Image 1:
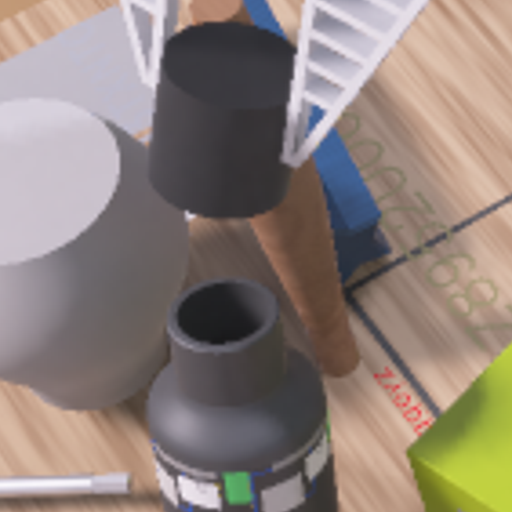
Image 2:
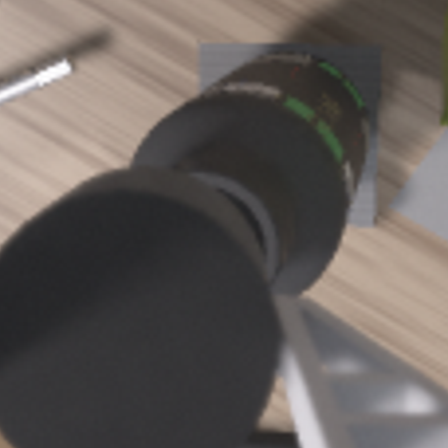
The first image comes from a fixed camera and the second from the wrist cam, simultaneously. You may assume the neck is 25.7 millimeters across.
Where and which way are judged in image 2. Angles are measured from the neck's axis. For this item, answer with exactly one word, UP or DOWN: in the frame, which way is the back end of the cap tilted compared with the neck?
UP
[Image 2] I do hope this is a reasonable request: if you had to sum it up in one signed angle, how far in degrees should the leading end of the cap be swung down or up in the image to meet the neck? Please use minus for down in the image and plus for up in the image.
+7°
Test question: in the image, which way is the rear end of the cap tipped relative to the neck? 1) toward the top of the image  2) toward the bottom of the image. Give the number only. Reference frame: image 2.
1
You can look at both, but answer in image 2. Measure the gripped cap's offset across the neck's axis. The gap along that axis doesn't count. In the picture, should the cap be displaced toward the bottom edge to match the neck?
Yes
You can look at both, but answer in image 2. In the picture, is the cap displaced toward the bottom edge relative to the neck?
No
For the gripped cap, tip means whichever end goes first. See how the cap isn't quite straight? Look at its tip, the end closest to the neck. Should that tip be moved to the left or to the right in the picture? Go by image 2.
Right
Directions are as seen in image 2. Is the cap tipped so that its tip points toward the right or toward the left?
Its tip points toward the left.
